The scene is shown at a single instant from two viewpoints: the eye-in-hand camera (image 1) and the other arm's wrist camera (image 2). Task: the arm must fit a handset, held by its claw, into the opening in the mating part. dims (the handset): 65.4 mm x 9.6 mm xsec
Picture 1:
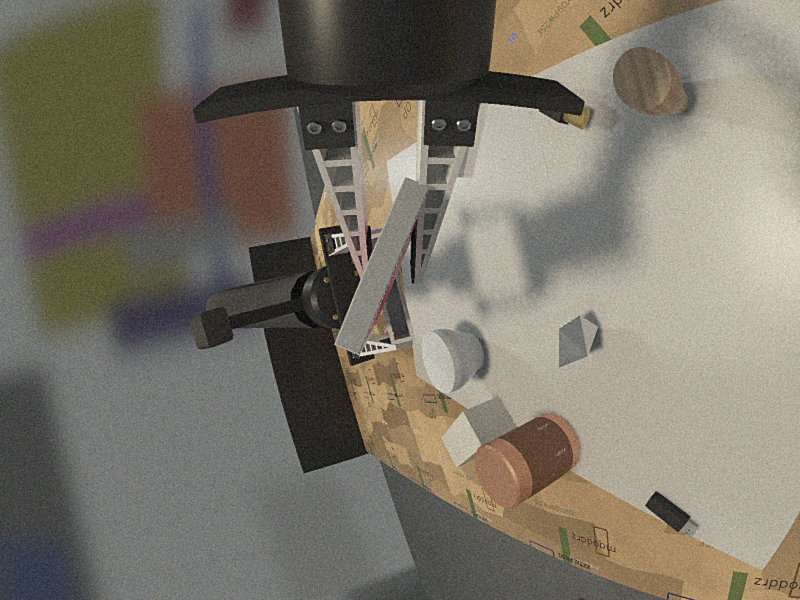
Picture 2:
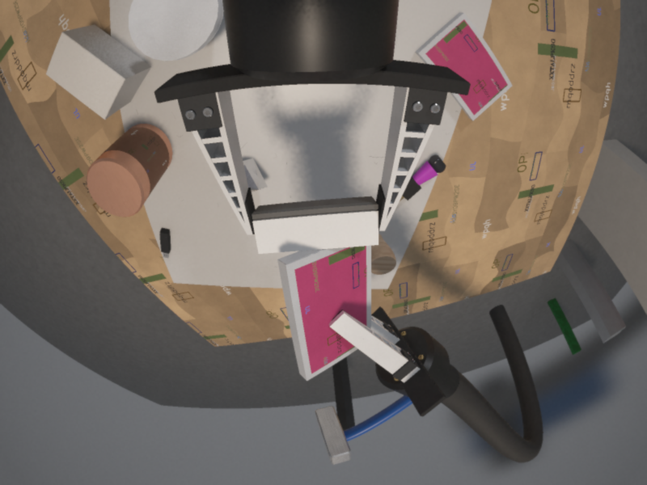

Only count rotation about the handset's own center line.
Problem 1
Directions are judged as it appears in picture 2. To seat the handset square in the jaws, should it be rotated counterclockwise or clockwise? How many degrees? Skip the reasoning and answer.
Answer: 24° clockwise
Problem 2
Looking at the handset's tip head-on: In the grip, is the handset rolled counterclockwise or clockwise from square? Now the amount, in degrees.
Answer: 24° counterclockwise
